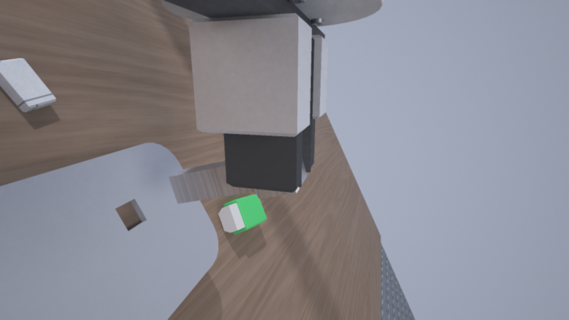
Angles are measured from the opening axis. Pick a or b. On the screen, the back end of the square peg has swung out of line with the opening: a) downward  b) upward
a
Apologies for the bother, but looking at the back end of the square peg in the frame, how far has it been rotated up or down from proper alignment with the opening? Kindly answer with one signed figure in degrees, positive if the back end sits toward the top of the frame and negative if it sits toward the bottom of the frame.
-12°
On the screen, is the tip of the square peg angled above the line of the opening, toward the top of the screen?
Yes
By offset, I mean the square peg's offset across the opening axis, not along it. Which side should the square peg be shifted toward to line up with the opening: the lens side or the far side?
the far side
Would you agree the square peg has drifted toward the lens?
Yes
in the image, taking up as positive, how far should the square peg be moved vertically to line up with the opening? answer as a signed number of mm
-2.3 mm
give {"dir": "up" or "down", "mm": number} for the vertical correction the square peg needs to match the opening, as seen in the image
{"dir": "down", "mm": 2.3}
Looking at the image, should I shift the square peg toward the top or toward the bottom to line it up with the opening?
Shift it toward the bottom of the image.
